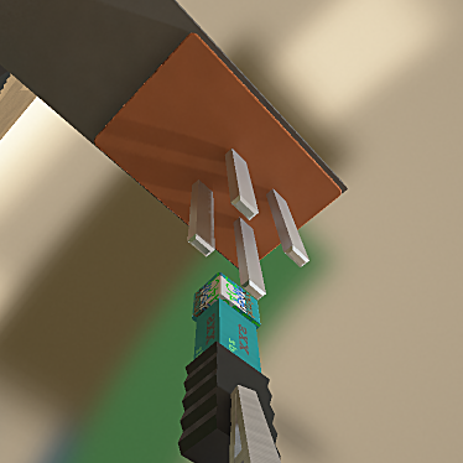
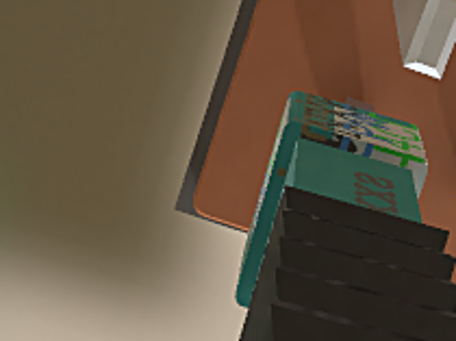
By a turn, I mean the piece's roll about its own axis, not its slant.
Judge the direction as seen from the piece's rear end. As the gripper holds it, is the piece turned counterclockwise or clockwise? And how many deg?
clockwise, 16 degrees
